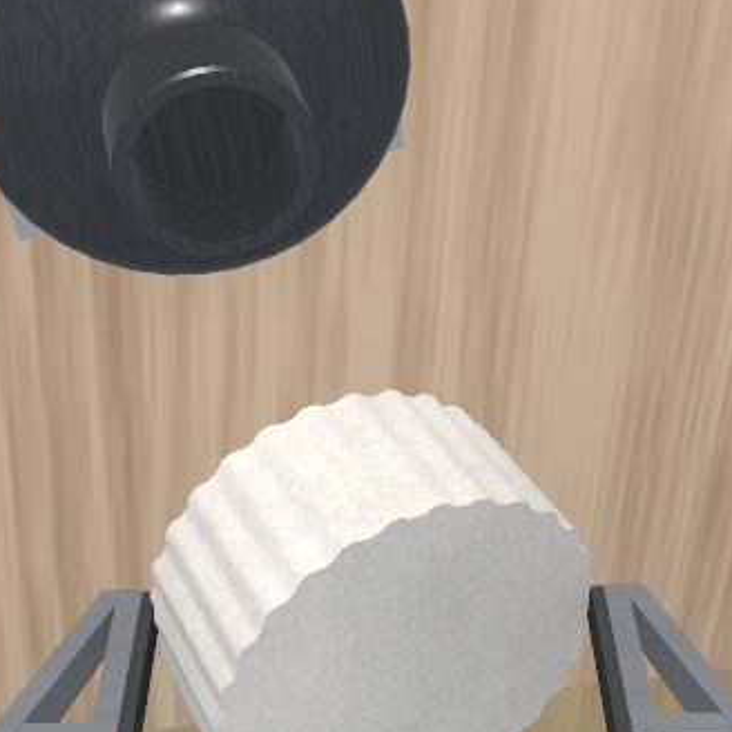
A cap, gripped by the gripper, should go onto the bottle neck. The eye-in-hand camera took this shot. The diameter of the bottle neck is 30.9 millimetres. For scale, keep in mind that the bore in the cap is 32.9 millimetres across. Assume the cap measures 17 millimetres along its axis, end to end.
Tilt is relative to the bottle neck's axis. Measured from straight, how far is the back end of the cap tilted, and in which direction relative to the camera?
3°, away from the camera

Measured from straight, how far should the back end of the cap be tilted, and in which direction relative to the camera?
3°, toward the camera

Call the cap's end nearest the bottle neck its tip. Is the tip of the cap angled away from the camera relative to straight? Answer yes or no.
no

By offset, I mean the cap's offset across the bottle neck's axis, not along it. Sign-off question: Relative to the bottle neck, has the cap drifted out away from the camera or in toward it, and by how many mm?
In toward the camera, 2.0 mm

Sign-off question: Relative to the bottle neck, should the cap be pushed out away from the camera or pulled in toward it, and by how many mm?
Out away from the camera, 2.0 mm

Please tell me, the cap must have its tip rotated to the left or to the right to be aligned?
To the right.

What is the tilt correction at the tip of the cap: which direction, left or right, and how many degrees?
Right, 13°
